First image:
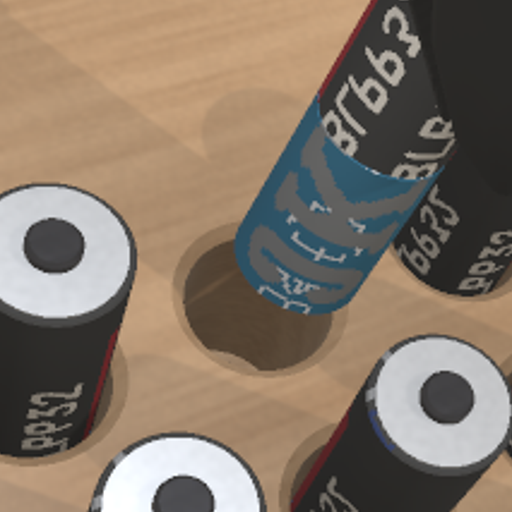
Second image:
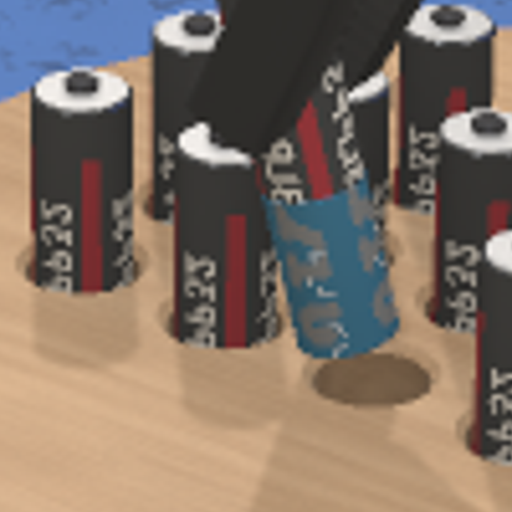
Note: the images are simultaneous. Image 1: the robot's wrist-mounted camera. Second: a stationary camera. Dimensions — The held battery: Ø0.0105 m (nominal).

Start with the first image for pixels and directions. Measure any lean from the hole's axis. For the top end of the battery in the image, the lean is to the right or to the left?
right

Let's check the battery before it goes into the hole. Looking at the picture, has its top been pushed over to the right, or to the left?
Right

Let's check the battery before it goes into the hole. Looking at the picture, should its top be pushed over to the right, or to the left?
Left

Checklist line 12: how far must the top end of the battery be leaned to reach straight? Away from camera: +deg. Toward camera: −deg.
-12.4°

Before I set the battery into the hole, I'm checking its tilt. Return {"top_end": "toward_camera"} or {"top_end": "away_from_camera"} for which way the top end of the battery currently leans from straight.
{"top_end": "away_from_camera"}

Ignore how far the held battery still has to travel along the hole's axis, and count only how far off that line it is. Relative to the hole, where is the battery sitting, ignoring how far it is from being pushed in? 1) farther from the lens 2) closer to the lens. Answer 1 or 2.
1

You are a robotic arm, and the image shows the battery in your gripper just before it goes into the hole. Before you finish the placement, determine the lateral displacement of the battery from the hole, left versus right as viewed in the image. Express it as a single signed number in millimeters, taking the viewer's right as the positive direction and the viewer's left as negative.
+1 mm
